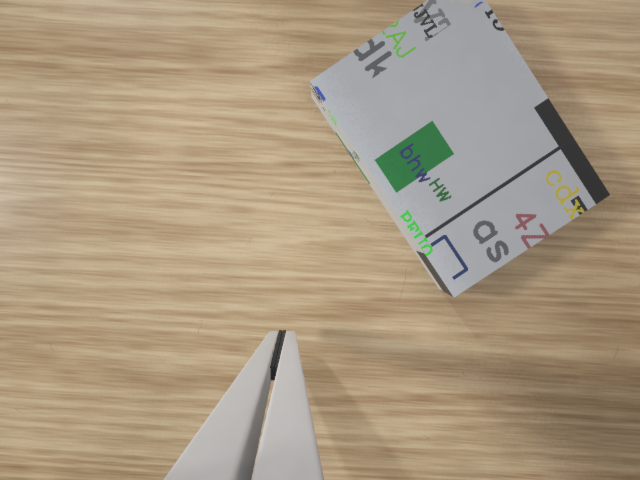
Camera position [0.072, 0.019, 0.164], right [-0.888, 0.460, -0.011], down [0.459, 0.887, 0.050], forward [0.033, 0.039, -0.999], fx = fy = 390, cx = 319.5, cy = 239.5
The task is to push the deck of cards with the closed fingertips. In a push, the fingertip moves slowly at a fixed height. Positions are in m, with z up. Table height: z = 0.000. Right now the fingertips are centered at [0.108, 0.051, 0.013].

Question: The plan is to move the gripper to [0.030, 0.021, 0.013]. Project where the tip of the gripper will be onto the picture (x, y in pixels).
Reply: [426, 173]

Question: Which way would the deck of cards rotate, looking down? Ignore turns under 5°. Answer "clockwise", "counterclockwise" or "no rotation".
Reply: no rotation
